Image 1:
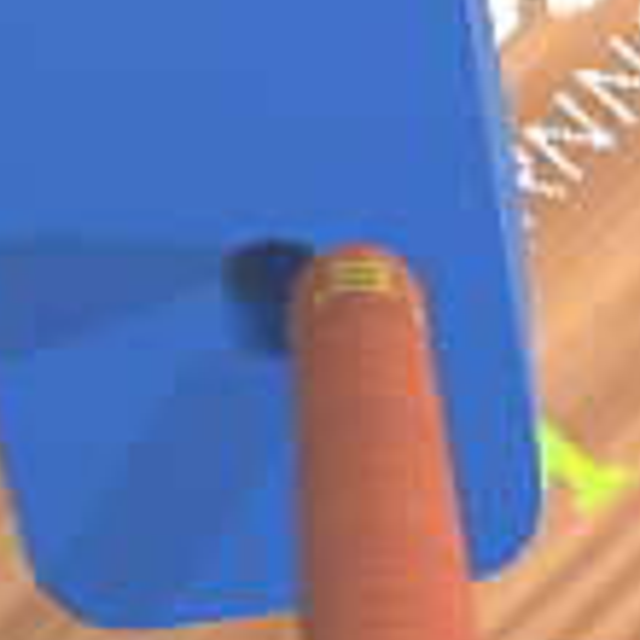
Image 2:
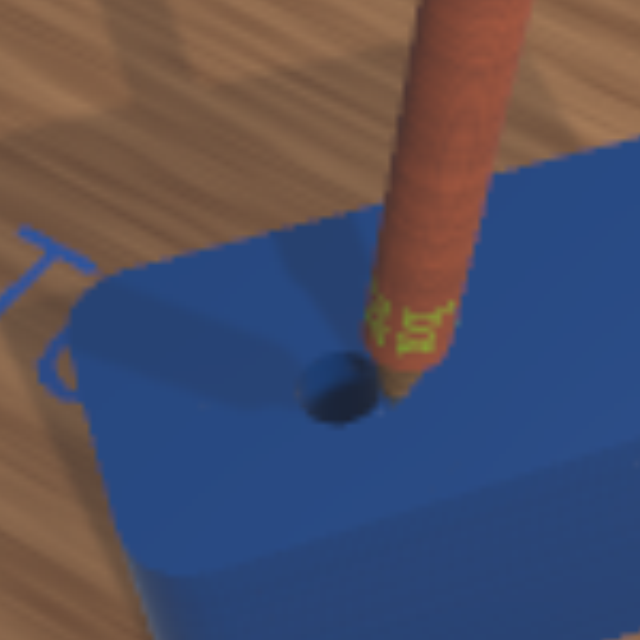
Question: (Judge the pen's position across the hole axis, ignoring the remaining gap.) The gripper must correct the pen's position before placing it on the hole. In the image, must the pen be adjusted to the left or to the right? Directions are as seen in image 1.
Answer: To the left

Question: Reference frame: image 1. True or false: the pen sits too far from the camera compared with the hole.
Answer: False

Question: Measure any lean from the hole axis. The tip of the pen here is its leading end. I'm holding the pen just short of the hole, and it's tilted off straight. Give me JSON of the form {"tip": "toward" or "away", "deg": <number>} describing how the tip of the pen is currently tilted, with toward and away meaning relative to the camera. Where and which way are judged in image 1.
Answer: {"tip": "away", "deg": 9}

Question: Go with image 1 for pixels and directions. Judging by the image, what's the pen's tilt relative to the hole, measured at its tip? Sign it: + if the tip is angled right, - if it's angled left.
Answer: -2°

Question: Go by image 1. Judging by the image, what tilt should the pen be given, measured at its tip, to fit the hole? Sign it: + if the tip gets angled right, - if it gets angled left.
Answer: 2°

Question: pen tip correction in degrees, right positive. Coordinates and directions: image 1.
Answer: 2
